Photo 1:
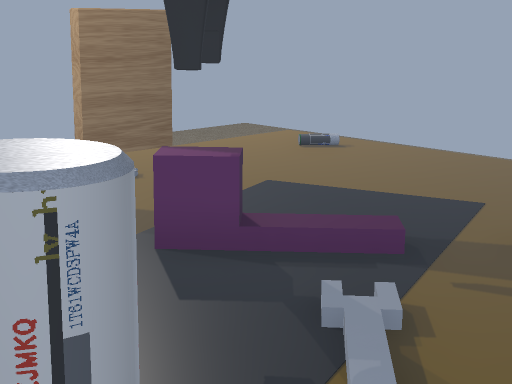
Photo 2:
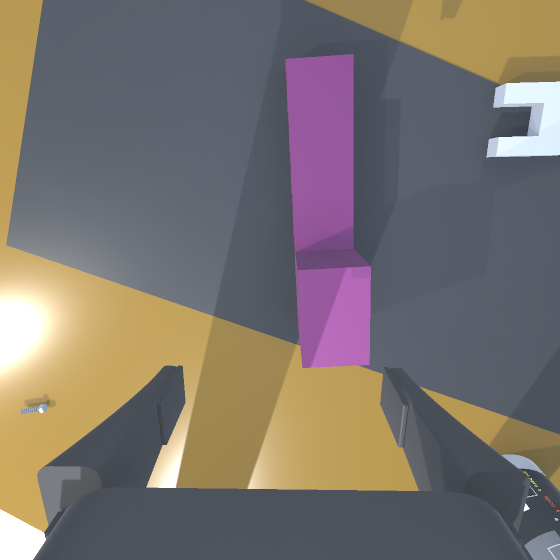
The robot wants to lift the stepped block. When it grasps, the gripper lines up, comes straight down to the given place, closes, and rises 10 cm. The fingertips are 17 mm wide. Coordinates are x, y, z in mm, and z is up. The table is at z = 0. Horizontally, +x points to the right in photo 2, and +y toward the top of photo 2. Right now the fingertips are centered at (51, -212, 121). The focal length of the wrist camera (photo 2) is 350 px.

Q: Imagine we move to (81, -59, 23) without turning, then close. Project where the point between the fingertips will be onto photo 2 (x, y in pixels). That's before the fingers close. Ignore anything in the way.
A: (339, 33)

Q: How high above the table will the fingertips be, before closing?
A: 23 mm

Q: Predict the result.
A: The fingers miss it, and close on air.

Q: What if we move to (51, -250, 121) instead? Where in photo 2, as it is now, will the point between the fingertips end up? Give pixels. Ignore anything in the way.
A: (282, 462)

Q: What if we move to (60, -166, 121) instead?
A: (307, 271)
